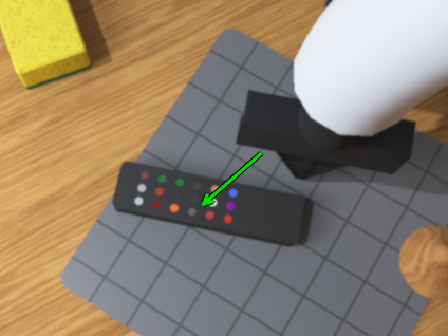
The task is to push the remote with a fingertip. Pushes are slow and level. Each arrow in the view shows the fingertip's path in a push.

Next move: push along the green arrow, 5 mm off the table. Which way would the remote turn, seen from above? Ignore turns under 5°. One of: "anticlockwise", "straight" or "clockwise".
straight
